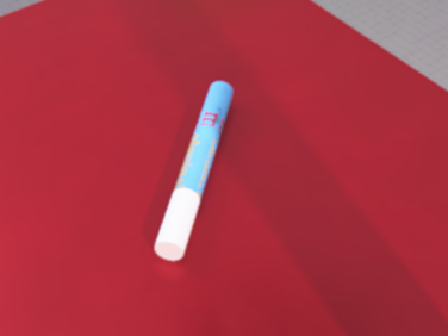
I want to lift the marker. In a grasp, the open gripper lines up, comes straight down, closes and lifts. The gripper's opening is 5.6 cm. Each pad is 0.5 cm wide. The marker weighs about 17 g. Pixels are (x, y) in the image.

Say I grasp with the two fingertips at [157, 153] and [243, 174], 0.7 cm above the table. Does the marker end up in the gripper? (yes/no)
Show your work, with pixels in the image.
Way in: clear.
The fingers overlap it by 0.9 cm from their tips.
Width at the pads: 1.6 cm
Once gripped, the pads press on it about 5° from head-on.
Weight: about 17 g
Center of mass: [197, 163], 0.1 cm horizontally from the middle of where it's gripped
The pads can hold that.
Answer: yes
